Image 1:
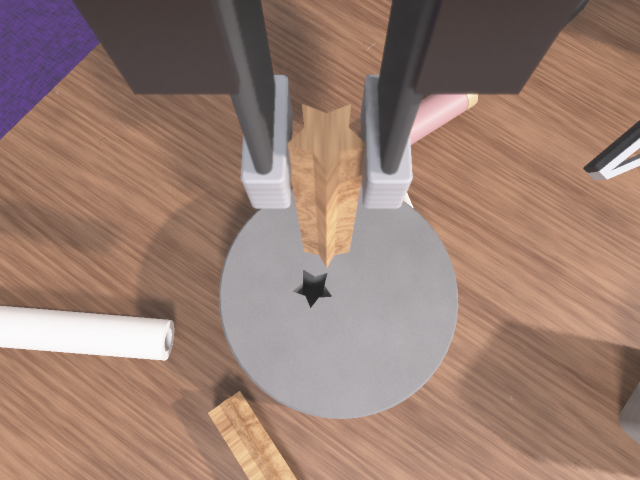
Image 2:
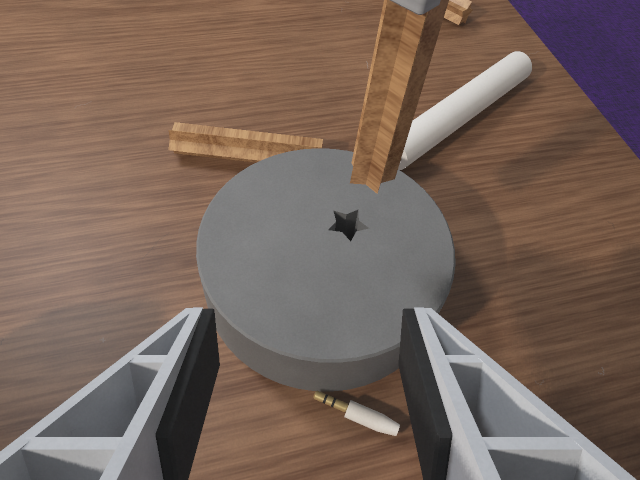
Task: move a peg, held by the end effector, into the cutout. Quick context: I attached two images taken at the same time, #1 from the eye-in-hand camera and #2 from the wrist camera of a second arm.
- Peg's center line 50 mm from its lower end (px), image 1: (326, 191)
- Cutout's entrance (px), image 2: (347, 223)
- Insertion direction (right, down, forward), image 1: [-0.06, 0.29, 0.96]
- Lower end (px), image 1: (326, 244)

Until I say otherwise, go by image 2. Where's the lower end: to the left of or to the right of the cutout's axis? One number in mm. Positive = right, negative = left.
5

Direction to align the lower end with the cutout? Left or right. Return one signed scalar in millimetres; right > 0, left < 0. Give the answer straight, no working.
-5
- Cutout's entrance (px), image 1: (313, 287)
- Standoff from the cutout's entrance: 39 mm
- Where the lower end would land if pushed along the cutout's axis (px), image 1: (321, 269)
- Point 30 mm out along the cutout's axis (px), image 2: (355, 175)

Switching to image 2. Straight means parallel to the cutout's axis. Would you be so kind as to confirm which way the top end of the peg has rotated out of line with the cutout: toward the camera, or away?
Away

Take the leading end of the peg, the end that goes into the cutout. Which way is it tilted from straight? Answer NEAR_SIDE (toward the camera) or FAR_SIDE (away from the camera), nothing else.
NEAR_SIDE

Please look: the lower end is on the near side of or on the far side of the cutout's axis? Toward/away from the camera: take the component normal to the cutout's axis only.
Near side

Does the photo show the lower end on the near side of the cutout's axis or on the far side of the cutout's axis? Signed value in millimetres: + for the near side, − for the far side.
8

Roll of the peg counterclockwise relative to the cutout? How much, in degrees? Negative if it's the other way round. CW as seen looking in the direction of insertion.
7

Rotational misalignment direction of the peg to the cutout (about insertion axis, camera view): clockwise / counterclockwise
counterclockwise
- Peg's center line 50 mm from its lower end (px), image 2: (401, 48)
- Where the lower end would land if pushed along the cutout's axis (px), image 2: (357, 240)

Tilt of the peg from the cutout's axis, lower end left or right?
Left

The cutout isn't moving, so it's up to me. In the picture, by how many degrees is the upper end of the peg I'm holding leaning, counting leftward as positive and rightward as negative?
-2°
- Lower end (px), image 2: (370, 175)
